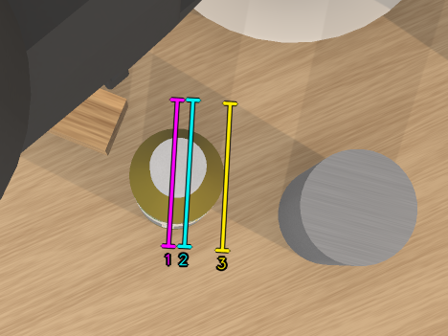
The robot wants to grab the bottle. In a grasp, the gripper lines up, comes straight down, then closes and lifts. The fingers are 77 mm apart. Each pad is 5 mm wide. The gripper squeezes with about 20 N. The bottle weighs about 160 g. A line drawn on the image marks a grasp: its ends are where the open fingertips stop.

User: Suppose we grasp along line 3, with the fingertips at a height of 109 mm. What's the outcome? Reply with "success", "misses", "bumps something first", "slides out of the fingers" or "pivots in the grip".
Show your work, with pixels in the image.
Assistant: Open fingertips: (222, 250) and (230, 103)
Way in: clear.
Between the pads: nothing. They close 9 mm to the side of it.
Answer: misses
